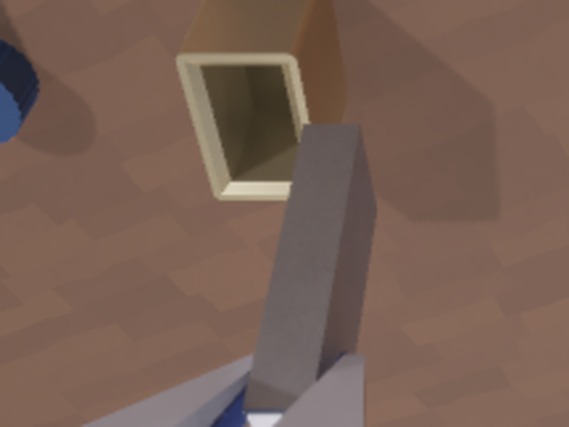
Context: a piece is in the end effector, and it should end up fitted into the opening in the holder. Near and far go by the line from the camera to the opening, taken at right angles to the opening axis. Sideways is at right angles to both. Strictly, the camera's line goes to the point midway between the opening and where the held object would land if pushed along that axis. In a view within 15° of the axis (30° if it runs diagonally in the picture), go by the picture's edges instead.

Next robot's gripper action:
Tilt the piece's tail end 3° left and 7° closer to the camera, pivoting on its leading end. Shift the piece 16.9 mm left and 9.4 mm farther from the camera. Then push it straight in.

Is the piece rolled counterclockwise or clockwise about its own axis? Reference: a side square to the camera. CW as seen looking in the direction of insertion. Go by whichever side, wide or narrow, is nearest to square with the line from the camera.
counterclockwise

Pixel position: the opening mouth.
(253, 131)

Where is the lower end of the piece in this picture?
(342, 165)

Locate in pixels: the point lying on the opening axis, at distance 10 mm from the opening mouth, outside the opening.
(242, 163)

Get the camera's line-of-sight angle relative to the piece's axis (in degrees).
46°

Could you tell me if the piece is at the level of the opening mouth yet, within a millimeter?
no

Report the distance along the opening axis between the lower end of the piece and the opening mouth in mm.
13.5 mm

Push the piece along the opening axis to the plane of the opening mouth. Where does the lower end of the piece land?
(353, 121)
